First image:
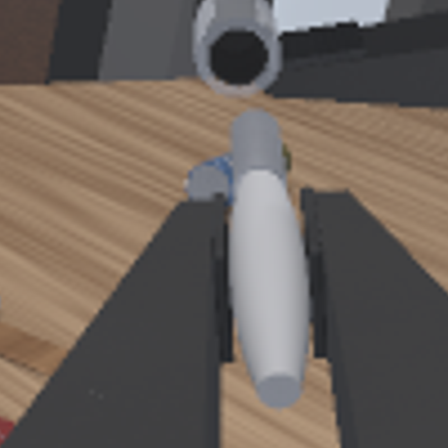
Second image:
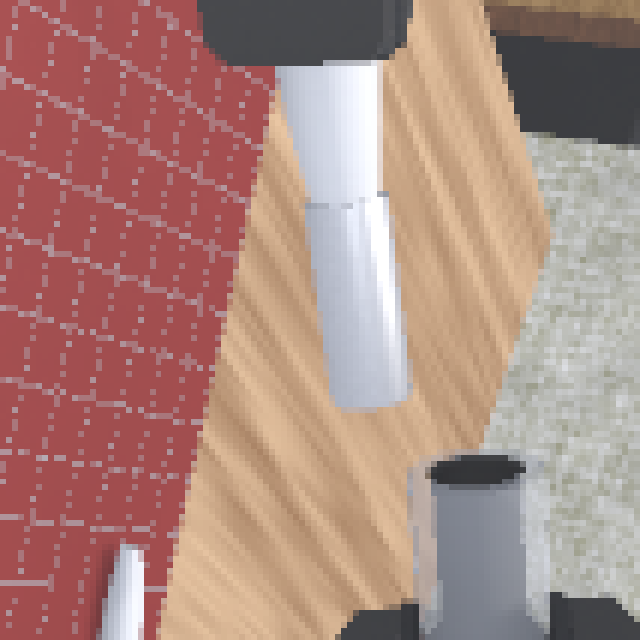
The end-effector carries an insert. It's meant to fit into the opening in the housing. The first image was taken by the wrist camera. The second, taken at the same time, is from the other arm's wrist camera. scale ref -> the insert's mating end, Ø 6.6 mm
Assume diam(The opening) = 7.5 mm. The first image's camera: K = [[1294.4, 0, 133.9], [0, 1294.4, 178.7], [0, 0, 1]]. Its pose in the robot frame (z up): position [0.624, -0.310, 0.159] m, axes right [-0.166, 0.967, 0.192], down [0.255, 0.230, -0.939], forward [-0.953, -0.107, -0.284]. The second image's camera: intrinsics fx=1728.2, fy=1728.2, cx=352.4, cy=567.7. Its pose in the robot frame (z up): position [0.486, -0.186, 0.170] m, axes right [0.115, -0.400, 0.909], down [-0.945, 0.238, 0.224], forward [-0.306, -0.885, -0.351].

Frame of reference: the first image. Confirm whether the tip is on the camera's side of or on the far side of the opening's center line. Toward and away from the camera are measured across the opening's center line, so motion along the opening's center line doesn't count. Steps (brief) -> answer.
The first image: tip at [254, 131], opening at [238, 57]
The second image: tip at [372, 398], opening at [475, 470]
Let g be the gap along the axis, d the offset away from the first image's camera, and s the offset to the right in the first image
s ≈ 1.2 mm
In the first image it looks 9.9 mm out along the axis: 0.34 g + 0.94 d - 0.01 s = 9.9
In the second image it looks 6.4 mm out along the axis: 0.94 g + 0.02 d - 0.33 s = 6.4
Solving: g = 7.1 mm, d = 8.0 mm
Final answer: Far side

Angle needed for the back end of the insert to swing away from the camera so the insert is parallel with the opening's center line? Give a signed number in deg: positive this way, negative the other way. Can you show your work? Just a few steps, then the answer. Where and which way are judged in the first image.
Tip at [254, 131]
50 mm back along its center line: [275, 351]
If it were straight, that would be at [276, 329]
The difference has a component of 21.9 px away from the camera
At about 8.69 px/mm, that's 21.9 / 8.69 = 2.5 mm
Its back end leans asin(2.5 / 50) = 3° that way, so its tip points towards the camera
Final answer: -3
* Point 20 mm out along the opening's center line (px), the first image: [243, 113]
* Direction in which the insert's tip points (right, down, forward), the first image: [0.04, -0.47, 0.88]
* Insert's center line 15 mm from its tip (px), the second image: [347, 214]
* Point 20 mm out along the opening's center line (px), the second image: [461, 230]
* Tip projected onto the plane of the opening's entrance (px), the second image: [378, 479]
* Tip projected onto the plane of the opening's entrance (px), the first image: [252, 111]

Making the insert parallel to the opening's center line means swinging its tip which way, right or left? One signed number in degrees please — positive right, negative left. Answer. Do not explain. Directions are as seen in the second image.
-3

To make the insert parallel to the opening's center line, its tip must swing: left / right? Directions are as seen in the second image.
Left
